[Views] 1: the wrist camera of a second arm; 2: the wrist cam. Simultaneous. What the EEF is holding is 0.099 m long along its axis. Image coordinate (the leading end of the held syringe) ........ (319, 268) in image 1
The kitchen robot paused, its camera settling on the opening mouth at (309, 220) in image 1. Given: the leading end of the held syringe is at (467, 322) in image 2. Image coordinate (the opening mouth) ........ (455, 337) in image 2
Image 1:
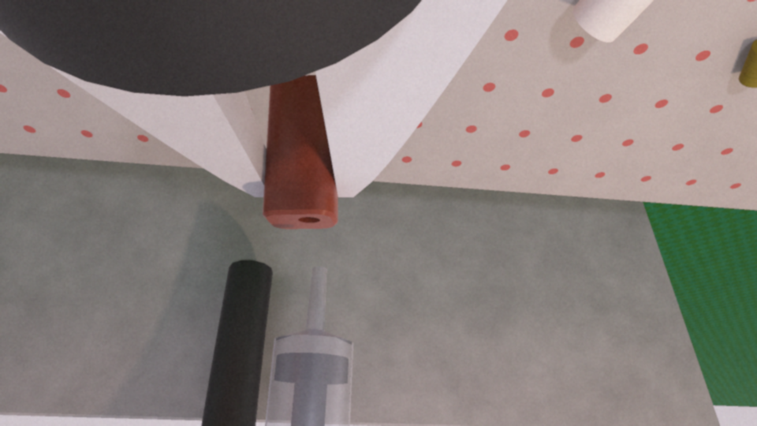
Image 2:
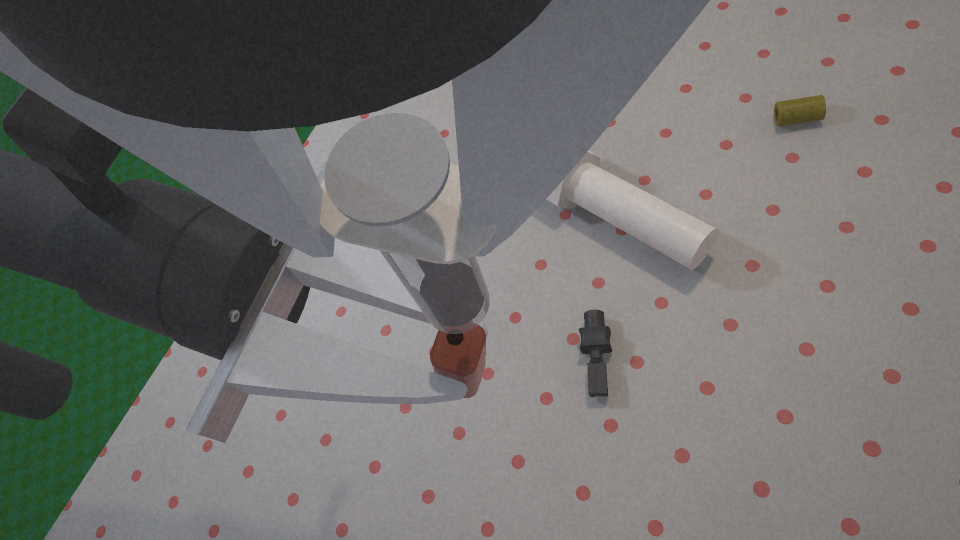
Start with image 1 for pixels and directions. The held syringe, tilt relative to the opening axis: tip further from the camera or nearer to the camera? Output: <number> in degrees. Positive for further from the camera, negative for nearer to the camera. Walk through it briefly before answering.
If it were straight, the held syringe would be seen about 80° from end-on
It's seen about 73° from end-on
Its back end leans 80 - 73 = 7° nearer to the camera, so its tip points further from the camera
Answer: 7
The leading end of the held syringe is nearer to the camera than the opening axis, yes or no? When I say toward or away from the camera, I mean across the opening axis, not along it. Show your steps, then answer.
Image 1: tip at (319, 268), opening at (309, 220)
Image 2: tip at (467, 322), opening at (455, 337)
Let g be the gap along the axis, d the offset away from image 1's camera, and s the offset to the right in image 1
s ≈ 3.4 mm
In image 1 it looks 13.8 mm out along the axis: 0.96 g + 0.27 d = 13.8
In image 2 it looks 4.9 mm across the axis (right is positive): 0.81 d + 0.58 s = 4.9
Solving: g = 13.4 mm, d = 3.6 mm
Answer: No
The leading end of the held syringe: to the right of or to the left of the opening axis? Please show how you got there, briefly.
Tip at (319, 268), opening at (309, 220)
Gap along the axis ≈ 13.4 mm
Pushed straight in, it lands at (320, 223)
Its miss has a component of 11.7 px to the right
Scale that way ≈ 3.46 px/mm
Offset = 11.7 / 3.46 = 3.4 mm
Answer: Right
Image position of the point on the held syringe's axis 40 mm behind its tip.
(308, 418)
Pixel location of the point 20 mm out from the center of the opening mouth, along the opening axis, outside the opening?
(307, 289)
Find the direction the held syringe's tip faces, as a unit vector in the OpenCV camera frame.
[0.03, -0.92, 0.39]
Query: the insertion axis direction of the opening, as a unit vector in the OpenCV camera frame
[0.00, -0.96, 0.27]
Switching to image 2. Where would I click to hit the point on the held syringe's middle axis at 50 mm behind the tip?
(437, 264)
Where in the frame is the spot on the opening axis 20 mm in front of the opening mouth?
(452, 320)
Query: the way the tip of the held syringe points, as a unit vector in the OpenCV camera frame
[0.16, 0.38, 0.91]
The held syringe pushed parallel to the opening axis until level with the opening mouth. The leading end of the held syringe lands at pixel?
(468, 333)
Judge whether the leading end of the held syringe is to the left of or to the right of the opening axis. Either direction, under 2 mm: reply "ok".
Right
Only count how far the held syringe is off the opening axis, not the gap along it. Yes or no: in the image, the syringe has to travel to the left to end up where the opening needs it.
Yes
